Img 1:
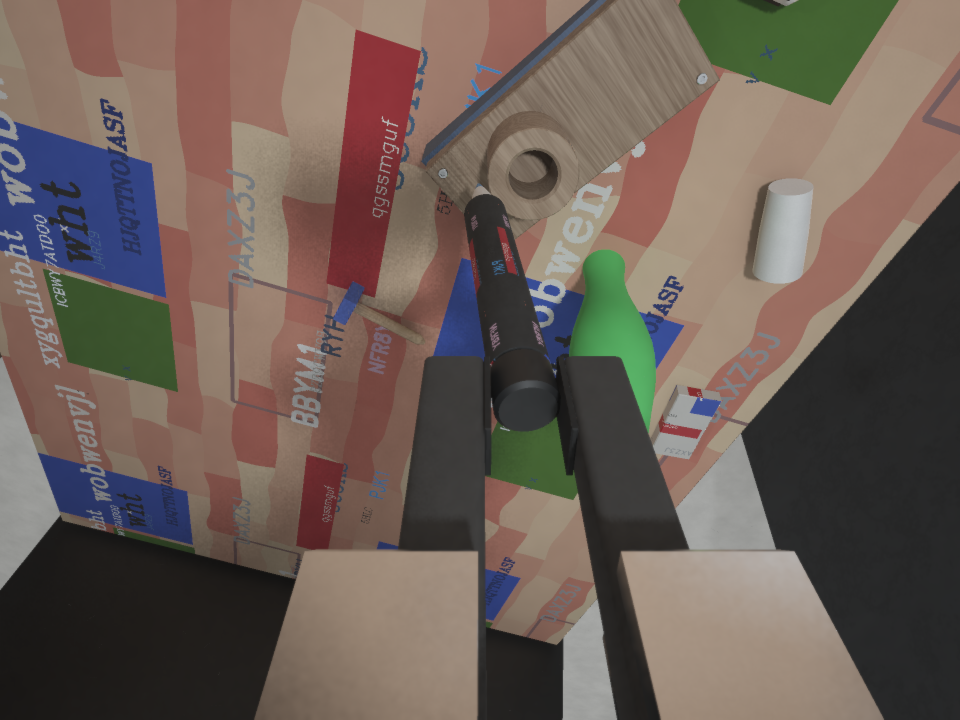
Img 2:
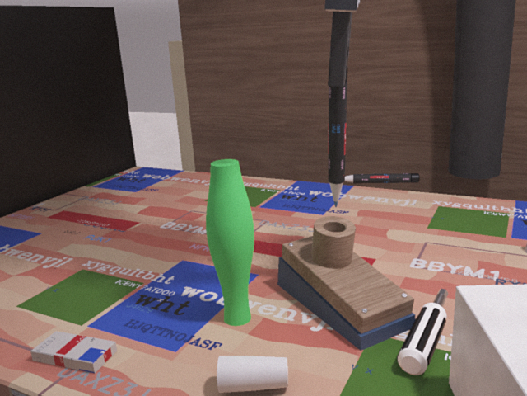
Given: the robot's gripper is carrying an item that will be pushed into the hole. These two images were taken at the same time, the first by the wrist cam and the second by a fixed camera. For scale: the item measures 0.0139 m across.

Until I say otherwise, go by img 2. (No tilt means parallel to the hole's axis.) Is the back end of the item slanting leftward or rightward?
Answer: It slants leftward.

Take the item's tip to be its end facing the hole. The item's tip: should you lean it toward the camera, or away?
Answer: toward

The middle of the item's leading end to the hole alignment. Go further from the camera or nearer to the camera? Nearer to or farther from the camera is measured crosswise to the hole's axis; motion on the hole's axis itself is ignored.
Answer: nearer

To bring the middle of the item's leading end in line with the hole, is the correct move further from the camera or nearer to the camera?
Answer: nearer
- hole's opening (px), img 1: (533, 176)
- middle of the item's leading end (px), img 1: (478, 185)
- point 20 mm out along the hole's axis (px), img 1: (537, 193)
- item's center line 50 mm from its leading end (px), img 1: (492, 247)
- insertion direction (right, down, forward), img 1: [0.00, -0.56, 0.83]
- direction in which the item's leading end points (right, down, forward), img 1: [-0.09, -0.61, 0.79]
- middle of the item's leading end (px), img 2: (335, 206)
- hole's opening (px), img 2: (334, 225)
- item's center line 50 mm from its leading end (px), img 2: (336, 153)
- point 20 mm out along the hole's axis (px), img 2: (336, 204)
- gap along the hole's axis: 7.2 mm
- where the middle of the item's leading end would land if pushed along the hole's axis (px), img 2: (335, 214)
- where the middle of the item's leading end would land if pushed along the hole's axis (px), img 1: (478, 179)

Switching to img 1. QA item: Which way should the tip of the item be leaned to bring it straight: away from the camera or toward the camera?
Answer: The tip should be leaned 4° away from the camera.

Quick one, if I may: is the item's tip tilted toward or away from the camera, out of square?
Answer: Toward
